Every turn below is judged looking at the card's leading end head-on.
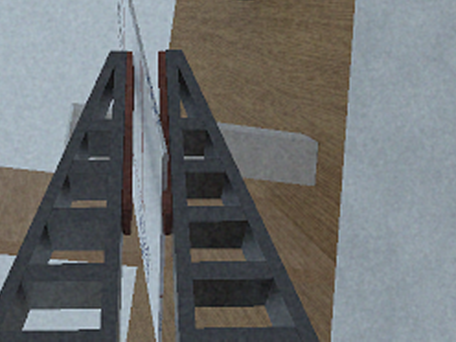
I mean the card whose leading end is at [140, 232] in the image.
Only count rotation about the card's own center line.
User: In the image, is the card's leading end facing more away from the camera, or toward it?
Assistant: Away
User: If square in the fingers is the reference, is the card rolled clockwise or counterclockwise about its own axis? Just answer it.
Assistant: Clockwise
